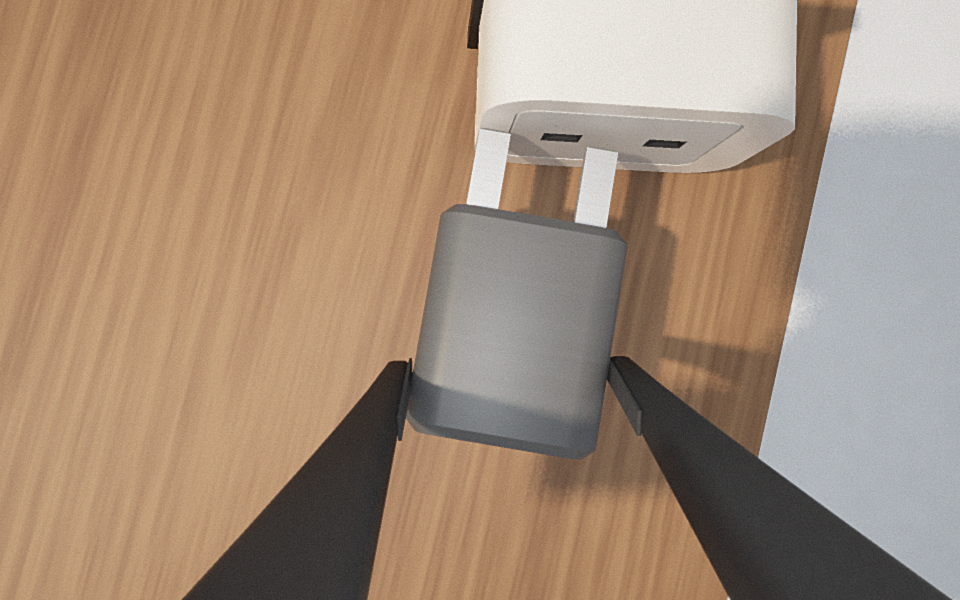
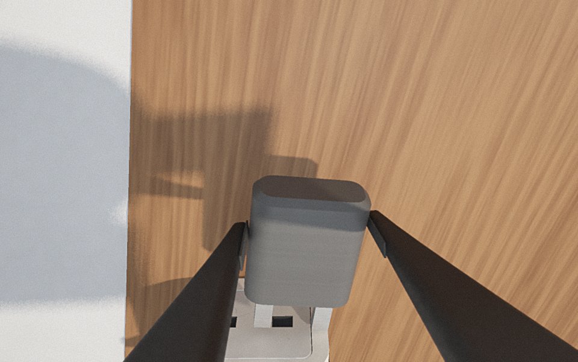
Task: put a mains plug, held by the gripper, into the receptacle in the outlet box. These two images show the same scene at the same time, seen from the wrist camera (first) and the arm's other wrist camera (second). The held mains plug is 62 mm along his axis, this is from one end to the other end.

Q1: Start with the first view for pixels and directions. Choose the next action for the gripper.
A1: Tilt the mains plug's back end 7° to the right, pivoting on its tip. Turn it 3° clockwise, as seen from its back end. Move the mains plug 13 mm to the right and 6 mm away from the viewer. Then guide it straight in.
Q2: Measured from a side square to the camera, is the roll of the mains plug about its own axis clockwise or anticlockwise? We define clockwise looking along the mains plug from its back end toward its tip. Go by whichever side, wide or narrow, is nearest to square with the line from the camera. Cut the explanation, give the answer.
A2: clockwise
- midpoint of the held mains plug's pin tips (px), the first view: (548, 141)
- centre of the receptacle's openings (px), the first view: (612, 140)
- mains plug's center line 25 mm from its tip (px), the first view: (528, 261)
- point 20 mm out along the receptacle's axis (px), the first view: (610, 235)
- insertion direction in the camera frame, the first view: [0.04, -1.00, 0.06]
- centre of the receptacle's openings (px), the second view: (254, 321)
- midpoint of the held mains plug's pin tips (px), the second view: (290, 325)
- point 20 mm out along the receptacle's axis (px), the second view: (251, 283)
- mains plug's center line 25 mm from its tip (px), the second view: (298, 276)
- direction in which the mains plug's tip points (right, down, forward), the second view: [-0.11, 0.85, 0.51]
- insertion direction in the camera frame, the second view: [0.01, 0.86, 0.51]
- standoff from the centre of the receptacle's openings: 2 mm
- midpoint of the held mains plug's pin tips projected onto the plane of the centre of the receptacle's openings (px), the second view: (290, 329)
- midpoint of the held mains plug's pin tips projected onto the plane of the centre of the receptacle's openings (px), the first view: (548, 132)
